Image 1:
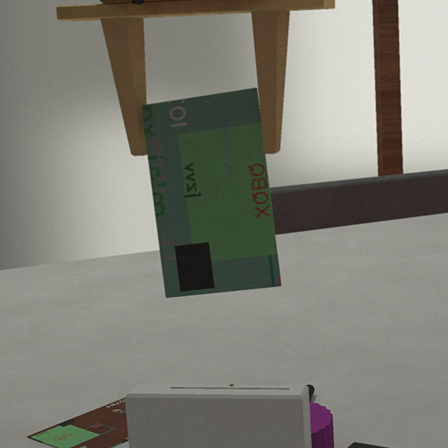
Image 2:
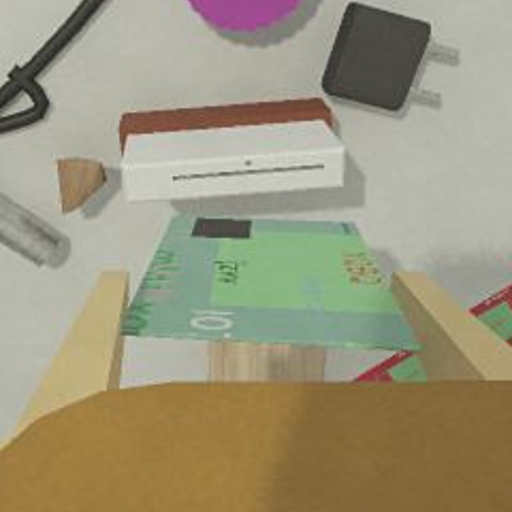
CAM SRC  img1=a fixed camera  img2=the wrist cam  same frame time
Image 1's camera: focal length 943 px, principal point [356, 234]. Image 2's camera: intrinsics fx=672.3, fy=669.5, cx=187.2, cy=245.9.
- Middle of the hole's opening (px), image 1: [229, 388]
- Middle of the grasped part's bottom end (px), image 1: [222, 292]
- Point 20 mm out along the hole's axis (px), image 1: [226, 345]
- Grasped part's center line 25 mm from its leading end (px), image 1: [215, 235]
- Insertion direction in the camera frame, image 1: [0.04, 0.98, 0.19]
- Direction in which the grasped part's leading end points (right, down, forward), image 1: [0.12, 0.99, 0.03]
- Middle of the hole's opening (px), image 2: [248, 172]
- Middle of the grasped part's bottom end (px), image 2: [262, 220]
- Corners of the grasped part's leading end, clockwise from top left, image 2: [178, 215], [349, 221], [349, 224], [178, 218]
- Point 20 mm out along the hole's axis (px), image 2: [254, 191]
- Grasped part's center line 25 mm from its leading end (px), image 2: [263, 243]
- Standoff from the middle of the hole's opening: 44.4 mm
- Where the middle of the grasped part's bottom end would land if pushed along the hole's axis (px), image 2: [248, 172]
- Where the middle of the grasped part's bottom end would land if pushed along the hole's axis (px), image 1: [229, 388]
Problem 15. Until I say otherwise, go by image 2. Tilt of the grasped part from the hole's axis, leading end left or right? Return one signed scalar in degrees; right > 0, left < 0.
4
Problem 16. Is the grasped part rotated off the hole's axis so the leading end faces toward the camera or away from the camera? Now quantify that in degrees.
10° away
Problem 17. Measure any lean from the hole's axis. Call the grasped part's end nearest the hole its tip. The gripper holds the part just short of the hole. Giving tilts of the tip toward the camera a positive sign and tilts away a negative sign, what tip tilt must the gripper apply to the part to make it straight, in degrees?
+10°
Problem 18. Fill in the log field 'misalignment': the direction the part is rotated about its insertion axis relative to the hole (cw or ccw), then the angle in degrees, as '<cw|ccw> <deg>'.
cw 5
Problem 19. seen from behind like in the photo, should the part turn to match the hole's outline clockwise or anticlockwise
anticlockwise
